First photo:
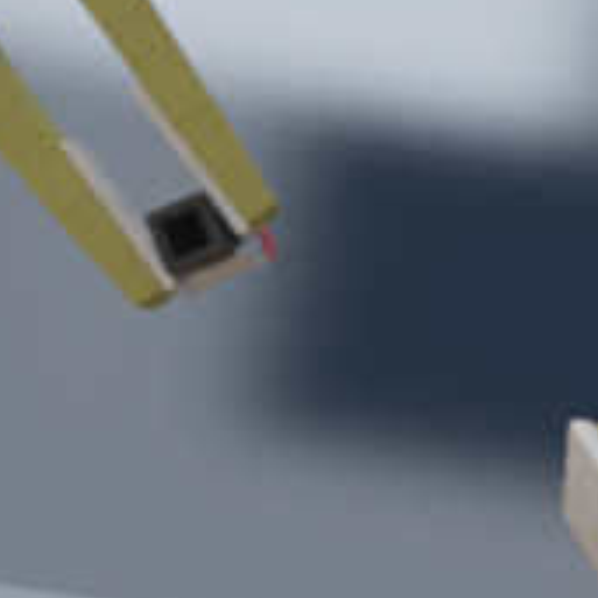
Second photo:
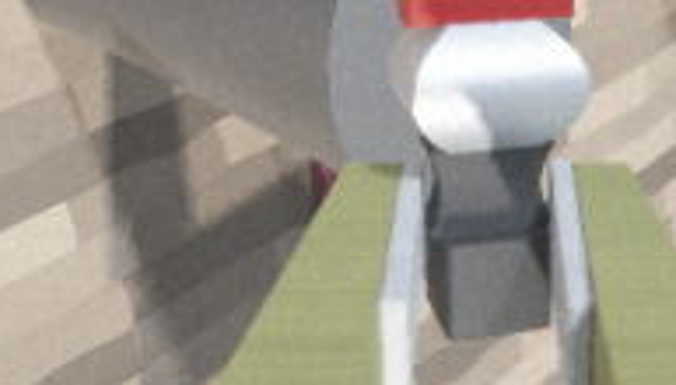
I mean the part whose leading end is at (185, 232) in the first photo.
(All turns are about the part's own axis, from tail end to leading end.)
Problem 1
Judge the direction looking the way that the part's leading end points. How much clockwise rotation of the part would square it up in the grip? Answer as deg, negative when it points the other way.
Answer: +15
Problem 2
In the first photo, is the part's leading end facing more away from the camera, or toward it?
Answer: Toward
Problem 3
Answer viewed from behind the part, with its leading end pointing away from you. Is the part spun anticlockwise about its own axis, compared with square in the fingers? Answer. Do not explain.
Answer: Yes
